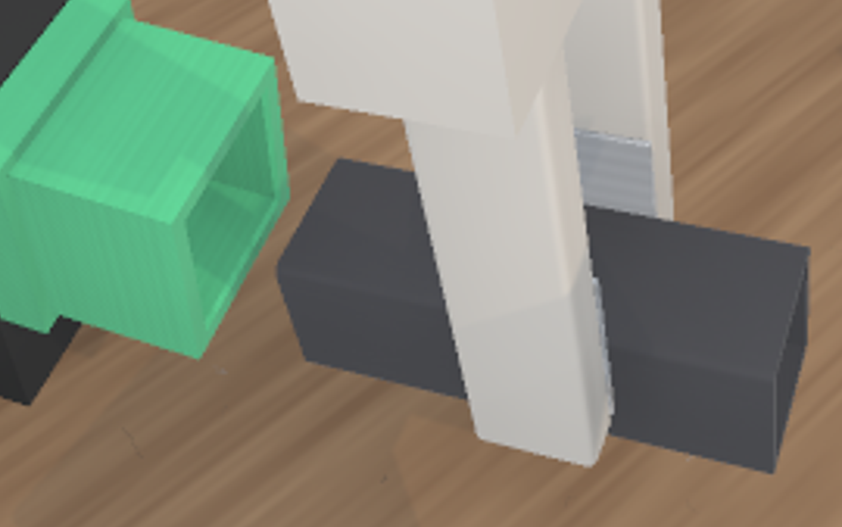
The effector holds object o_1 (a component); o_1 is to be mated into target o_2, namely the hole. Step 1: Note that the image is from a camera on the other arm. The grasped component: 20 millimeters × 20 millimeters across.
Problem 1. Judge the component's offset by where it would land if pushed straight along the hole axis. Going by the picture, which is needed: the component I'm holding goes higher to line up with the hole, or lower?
higher
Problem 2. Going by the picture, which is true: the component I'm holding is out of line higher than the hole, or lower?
lower
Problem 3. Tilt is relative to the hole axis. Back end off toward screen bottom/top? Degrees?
Toward screen top, 4.0°
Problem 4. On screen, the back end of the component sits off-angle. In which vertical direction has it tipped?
Up
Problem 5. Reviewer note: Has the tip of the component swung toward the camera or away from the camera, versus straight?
The tip has swung 8.2° away from the camera.
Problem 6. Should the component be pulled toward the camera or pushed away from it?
pulled
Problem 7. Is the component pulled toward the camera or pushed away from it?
pushed
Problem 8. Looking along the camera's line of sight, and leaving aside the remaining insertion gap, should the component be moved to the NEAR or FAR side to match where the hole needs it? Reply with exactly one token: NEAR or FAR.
NEAR
